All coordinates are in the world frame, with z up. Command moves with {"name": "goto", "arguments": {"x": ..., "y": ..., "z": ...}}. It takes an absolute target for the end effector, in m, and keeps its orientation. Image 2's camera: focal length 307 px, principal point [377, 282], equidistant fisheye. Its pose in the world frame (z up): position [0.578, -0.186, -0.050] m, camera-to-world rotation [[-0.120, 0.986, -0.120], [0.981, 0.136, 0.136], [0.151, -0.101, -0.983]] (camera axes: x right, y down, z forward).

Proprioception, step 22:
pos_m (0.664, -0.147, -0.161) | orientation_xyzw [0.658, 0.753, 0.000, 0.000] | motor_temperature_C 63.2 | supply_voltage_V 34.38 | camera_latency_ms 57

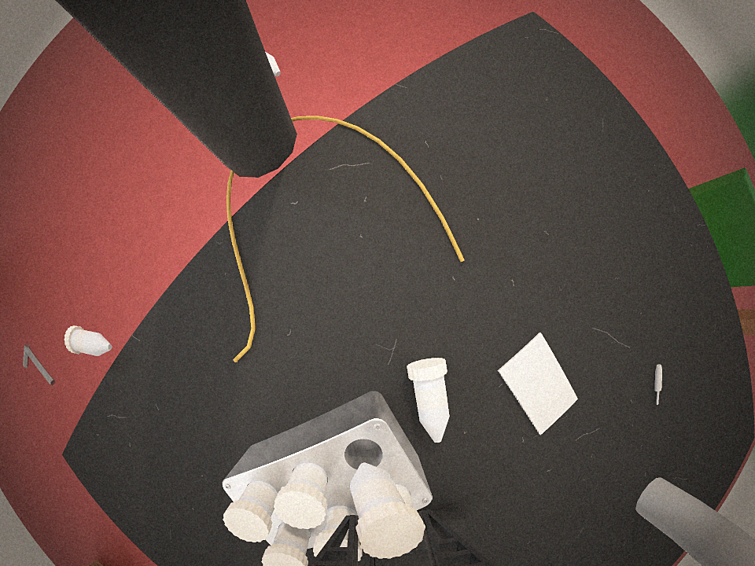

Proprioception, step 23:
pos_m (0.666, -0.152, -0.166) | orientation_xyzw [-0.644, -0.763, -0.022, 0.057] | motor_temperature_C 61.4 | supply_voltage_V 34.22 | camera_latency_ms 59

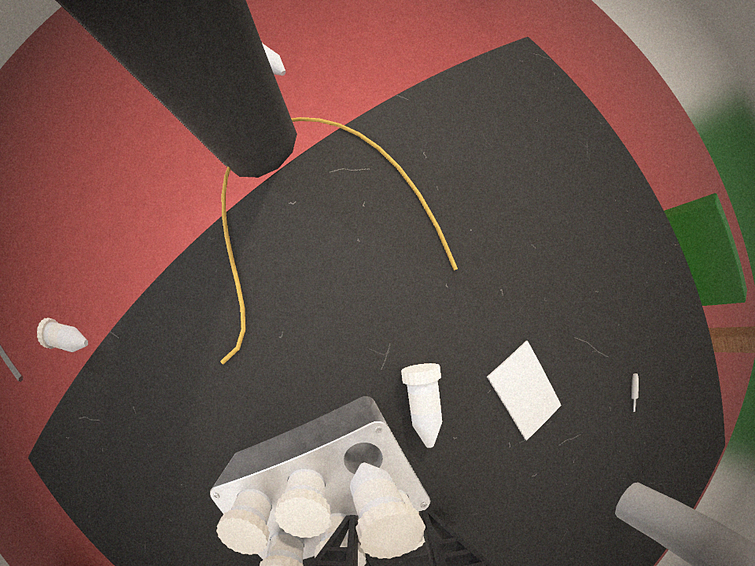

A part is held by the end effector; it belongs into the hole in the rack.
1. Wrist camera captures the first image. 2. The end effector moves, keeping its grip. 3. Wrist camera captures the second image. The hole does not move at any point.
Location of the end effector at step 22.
(0.664, -0.147, -0.161)

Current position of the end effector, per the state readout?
(0.666, -0.152, -0.166)
